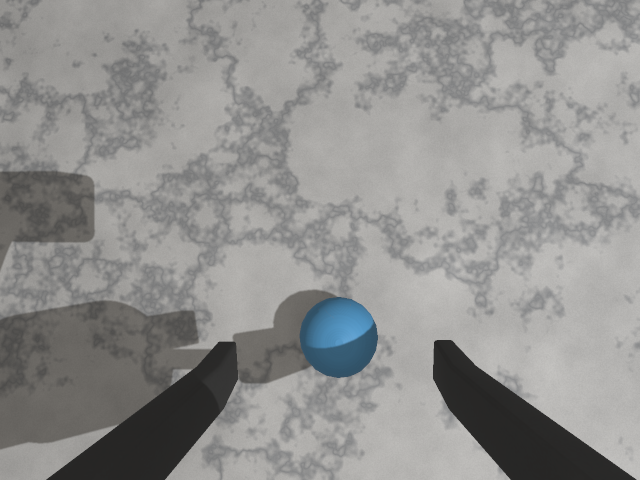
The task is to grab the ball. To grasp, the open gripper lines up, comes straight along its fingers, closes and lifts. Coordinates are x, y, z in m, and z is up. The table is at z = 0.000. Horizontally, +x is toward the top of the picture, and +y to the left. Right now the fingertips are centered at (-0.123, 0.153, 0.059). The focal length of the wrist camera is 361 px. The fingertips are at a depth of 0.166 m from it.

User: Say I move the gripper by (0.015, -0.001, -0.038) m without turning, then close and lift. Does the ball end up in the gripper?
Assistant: Yes.

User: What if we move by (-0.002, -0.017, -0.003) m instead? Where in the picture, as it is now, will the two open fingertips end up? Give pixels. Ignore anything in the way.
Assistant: (273, 364) and (467, 364)

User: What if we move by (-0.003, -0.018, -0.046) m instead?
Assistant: (288, 348) and (443, 347)

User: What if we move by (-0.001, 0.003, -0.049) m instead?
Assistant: (254, 344) and (406, 343)

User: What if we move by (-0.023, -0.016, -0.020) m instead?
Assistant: (276, 397) and (455, 397)

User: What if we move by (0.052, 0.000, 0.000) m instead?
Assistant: (239, 249) and (429, 246)

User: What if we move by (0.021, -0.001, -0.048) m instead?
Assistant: (260, 306) and (410, 305)

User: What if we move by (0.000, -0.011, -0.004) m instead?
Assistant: (262, 359) and (455, 358)
